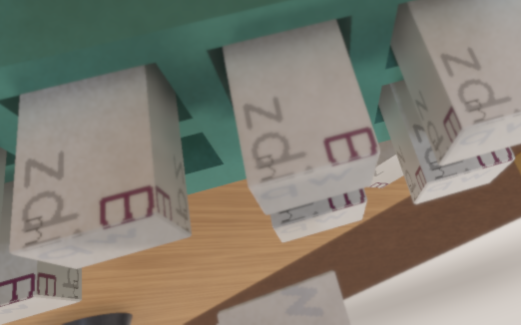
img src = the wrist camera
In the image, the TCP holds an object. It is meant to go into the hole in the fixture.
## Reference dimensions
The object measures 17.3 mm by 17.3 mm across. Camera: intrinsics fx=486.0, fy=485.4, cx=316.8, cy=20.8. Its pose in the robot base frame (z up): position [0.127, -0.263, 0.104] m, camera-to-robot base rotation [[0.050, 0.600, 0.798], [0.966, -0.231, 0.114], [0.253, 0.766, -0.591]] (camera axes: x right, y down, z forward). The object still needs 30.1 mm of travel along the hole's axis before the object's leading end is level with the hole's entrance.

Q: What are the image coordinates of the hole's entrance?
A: x=162, y=163
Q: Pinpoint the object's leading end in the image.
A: x=280, y=294
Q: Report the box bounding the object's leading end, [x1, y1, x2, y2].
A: [216, 269, 333, 315]
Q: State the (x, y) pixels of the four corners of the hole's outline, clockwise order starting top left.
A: x=86, y=162, x=202, y=132, x=224, y=164, x=128, y=189
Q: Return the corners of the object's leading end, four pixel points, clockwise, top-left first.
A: x=216, y=312, x=333, y=269, x=331, y=279, x=234, y=315
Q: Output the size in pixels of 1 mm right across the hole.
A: 5.2
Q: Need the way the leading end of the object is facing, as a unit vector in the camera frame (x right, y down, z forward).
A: [-0.31, -0.80, 0.51]
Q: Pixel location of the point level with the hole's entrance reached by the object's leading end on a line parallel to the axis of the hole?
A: x=246, y=119
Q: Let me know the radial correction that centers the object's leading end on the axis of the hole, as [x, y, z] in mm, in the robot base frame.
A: [11.4, -19.3, -1.0]
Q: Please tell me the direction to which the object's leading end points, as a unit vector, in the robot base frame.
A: [-0.09, -0.05, -0.99]
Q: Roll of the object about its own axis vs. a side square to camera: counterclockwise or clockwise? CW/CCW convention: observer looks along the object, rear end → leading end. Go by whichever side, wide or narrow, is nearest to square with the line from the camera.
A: Counterclockwise
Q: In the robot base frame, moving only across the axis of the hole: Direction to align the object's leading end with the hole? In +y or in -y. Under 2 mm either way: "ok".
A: -y
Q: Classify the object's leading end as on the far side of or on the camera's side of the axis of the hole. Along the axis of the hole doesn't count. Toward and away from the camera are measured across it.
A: Camera's side
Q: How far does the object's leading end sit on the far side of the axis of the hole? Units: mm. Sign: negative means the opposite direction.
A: -15
